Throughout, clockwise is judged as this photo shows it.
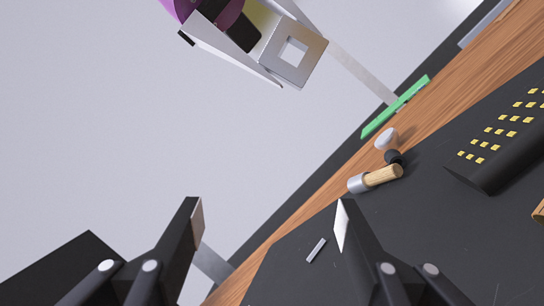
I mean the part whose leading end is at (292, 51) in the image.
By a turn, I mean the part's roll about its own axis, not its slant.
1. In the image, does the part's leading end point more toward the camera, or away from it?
toward
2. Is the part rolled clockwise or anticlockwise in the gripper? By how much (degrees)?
anticlockwise, 12 degrees
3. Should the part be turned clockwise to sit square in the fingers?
yes
